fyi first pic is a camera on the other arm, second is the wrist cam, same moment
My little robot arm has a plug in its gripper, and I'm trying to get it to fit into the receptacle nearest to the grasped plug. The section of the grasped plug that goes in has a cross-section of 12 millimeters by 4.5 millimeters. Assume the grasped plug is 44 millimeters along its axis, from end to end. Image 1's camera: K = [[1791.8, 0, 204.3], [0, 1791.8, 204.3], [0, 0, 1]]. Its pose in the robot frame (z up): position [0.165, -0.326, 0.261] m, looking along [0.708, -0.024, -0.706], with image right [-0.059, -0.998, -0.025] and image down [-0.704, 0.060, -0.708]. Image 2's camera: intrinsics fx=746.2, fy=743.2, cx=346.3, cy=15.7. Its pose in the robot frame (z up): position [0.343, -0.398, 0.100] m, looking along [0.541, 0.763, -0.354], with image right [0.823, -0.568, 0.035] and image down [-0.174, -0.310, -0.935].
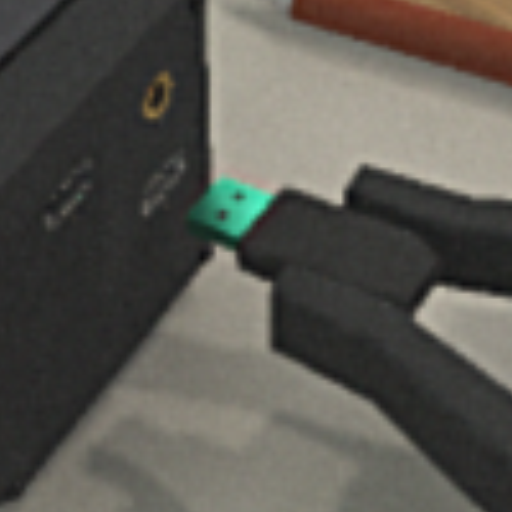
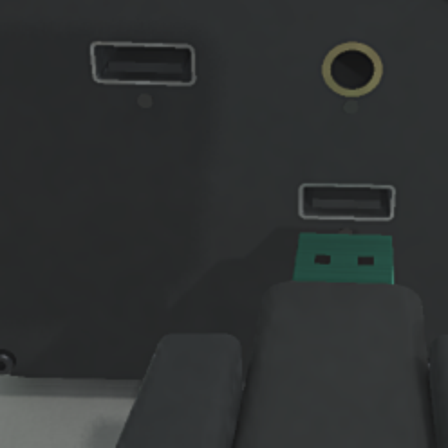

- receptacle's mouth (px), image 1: (163, 182)
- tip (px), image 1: (204, 204)
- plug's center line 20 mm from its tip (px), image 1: (301, 242)
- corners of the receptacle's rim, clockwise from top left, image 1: (180, 151), (181, 171), (145, 213), (143, 193)
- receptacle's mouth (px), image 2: (346, 201)
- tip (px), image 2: (345, 248)
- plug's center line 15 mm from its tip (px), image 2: (341, 328)
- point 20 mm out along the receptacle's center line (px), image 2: (348, 303)
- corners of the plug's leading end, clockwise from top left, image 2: (299, 231), (392, 234), (390, 263), (299, 261)
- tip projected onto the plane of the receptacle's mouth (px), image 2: (345, 208)
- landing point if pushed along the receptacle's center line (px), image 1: (162, 187)

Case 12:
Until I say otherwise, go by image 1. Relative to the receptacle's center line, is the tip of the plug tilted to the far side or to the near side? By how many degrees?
far side, 3.7°

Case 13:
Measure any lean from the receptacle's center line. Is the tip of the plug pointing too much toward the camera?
No

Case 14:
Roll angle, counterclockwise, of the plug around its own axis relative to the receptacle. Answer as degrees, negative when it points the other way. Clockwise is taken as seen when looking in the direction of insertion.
1.3

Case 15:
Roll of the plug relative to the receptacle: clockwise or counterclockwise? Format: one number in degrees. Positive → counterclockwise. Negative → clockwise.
1.3

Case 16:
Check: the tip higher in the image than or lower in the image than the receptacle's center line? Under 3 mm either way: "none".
none

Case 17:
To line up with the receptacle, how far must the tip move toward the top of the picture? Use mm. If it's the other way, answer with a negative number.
0.9

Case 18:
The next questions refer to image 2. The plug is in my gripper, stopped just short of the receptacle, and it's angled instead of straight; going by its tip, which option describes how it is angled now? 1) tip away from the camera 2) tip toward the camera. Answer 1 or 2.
1
